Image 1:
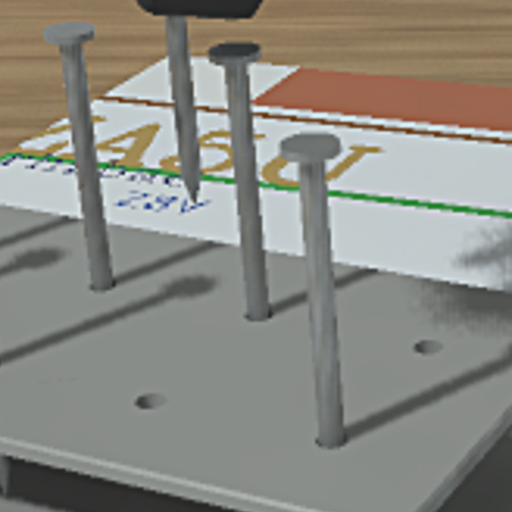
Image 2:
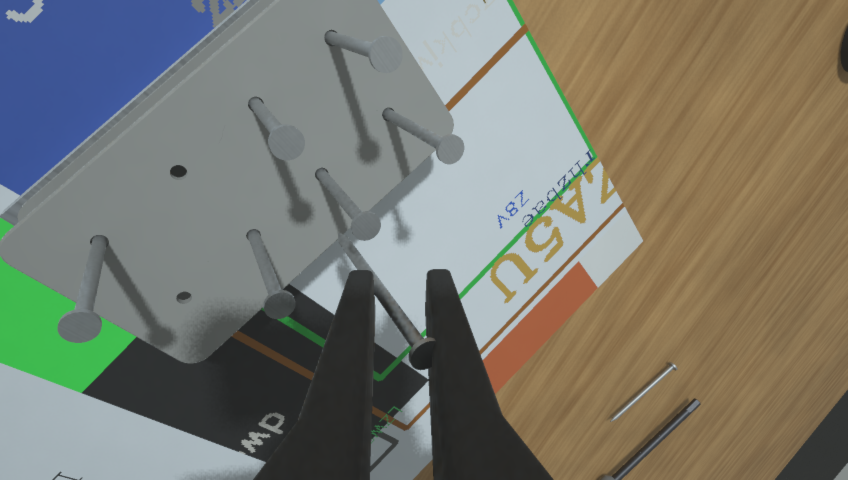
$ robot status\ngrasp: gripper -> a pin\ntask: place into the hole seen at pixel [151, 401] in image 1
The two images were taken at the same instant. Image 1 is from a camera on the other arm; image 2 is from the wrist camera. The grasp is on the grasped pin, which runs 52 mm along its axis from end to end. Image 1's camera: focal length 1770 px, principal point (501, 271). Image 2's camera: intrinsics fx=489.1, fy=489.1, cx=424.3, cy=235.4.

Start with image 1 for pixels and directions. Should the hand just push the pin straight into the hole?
No. Shift the pin 8 mm left and 38 mm to the near side. Then slide it straight in.
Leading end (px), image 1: (194, 203)
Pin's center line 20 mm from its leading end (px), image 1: (179, 57)
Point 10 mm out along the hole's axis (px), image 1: (141, 322)
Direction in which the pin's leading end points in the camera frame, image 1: [0.02, 0.91, 0.42]
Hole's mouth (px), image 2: (178, 172)
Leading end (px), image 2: (338, 233)
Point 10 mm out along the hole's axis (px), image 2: (180, 187)
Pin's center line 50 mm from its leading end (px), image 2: (421, 348)
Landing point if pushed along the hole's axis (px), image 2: (330, 221)
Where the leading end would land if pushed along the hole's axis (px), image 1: (200, 258)
